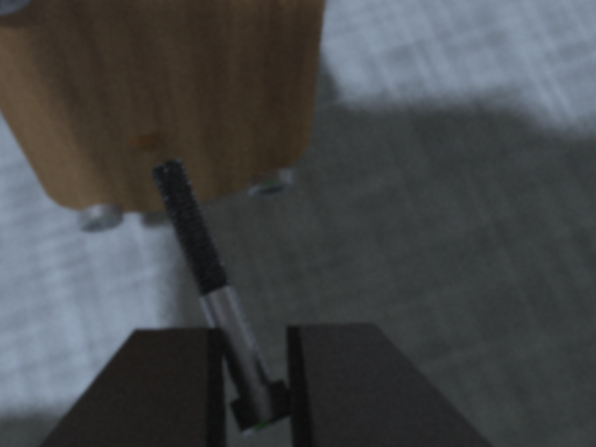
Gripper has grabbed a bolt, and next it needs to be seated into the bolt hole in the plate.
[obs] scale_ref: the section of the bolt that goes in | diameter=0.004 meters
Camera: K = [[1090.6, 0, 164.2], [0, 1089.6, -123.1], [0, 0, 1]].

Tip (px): (165, 165)
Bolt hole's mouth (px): (149, 142)
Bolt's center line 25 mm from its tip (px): (254, 386)
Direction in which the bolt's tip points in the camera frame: [-0.37, -0.80, 0.48]
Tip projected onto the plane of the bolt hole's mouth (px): (157, 121)
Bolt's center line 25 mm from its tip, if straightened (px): (210, 399)
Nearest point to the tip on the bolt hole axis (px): (157, 184)
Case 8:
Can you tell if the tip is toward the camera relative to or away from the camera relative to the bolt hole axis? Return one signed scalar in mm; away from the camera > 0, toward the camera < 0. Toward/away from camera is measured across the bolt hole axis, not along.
-6
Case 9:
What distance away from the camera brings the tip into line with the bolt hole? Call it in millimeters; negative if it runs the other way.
6
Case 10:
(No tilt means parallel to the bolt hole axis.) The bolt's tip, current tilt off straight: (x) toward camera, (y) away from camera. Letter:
x
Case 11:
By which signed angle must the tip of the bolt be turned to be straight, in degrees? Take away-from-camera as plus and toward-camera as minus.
+3°
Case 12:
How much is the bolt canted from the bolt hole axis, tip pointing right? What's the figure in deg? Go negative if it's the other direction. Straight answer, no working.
-11
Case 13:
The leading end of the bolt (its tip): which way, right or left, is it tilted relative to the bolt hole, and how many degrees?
Left, 11°
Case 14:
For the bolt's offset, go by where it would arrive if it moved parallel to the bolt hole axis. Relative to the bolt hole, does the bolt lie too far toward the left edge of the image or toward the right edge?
It lies too far toward the right edge.
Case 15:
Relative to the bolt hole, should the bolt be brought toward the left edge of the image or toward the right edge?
It should be brought toward the left edge.
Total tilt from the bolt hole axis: 11°
